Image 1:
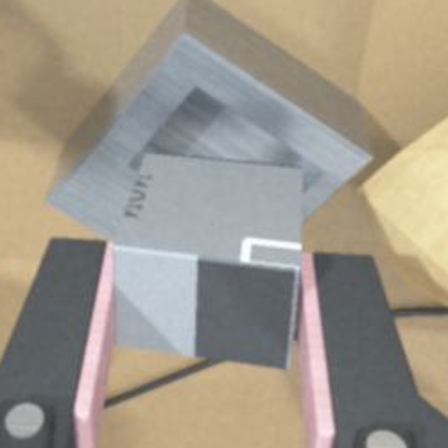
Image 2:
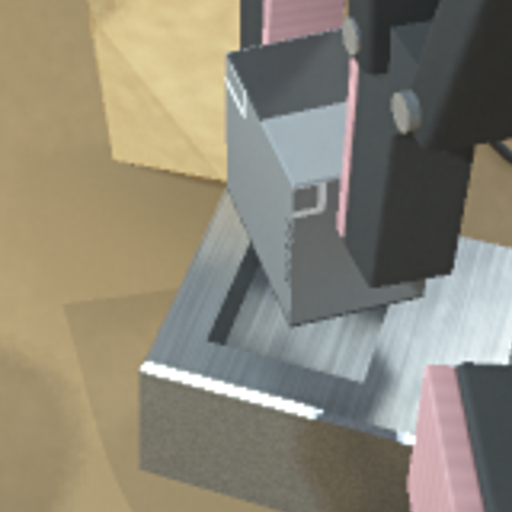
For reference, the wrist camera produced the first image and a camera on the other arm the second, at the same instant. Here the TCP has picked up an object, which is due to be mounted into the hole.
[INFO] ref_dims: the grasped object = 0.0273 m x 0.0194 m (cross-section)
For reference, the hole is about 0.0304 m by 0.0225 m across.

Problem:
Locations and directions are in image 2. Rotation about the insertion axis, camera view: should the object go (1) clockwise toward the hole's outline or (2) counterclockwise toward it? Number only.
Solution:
1

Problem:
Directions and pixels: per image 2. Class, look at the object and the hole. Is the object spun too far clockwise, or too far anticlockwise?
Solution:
anticlockwise

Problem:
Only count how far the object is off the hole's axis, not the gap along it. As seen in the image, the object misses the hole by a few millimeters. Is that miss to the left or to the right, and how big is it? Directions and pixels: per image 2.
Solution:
To the right, 1.0 mm

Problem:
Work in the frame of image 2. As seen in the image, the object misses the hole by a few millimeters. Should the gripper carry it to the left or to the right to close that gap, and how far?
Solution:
To the left, 1.0 mm

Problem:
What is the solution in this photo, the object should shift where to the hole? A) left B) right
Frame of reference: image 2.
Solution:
A

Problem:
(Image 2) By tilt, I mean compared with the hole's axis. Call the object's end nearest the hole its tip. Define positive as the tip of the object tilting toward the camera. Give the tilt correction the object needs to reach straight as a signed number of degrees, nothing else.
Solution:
6
